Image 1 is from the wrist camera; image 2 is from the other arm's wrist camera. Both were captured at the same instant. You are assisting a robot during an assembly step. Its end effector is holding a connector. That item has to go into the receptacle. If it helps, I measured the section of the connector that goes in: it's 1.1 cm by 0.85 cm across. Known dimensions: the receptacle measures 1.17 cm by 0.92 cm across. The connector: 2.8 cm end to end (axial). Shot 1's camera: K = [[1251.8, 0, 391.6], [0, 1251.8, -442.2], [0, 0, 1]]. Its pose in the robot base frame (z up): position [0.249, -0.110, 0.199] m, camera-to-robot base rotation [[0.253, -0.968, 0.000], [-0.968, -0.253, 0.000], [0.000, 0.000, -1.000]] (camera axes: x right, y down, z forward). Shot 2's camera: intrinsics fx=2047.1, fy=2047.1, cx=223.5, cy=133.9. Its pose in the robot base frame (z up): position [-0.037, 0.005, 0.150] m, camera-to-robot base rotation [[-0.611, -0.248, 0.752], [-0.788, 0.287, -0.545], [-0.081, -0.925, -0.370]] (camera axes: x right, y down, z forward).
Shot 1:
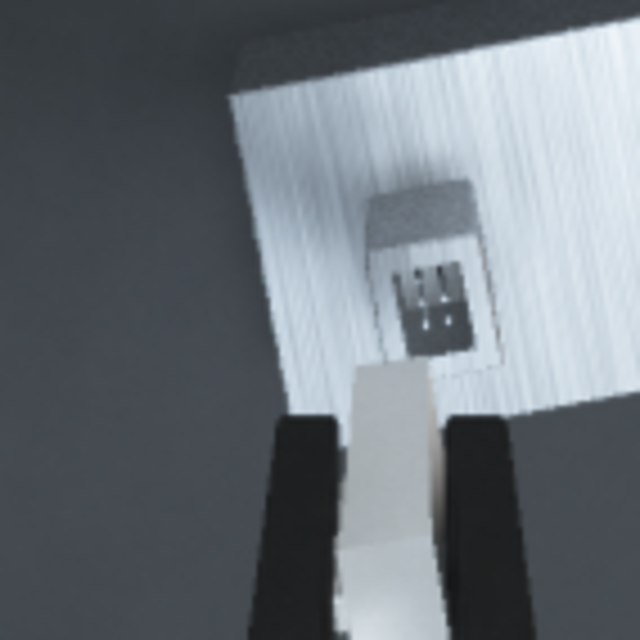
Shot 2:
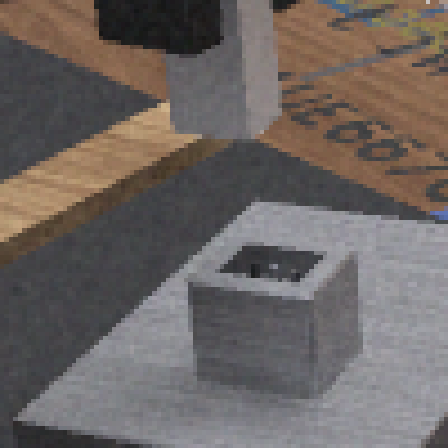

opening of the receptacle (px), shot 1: [434, 311]
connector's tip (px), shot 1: [398, 406]
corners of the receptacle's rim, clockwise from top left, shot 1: [391, 273], [460, 260], [477, 348], [408, 362]
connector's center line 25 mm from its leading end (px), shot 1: [395, 587]
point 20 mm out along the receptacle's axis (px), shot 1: [440, 416]
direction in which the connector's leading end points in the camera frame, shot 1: [0.02, 0.00, 1.00]
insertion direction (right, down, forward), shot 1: [0.00, 0.00, 1.00]
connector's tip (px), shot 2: [227, 125]
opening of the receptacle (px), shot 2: [271, 263]
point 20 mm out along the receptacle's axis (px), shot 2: [260, 120]
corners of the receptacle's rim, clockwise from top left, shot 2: [215, 272], [247, 242], [327, 254], [298, 284]
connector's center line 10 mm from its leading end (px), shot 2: [220, 50]
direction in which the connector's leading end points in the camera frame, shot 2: [0.09, 0.92, 0.38]
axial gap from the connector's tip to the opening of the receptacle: 21 mm
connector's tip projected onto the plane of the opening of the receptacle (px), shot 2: [240, 274]
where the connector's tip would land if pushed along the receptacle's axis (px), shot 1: [397, 299]
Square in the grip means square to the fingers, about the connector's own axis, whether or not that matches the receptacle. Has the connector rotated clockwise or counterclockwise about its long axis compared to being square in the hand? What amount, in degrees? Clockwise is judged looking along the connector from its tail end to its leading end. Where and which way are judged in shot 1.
counterclockwise, 9°
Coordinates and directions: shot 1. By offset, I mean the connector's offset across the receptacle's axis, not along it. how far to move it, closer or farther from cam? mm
farther, 2 mm
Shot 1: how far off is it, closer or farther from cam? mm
closer, 2 mm
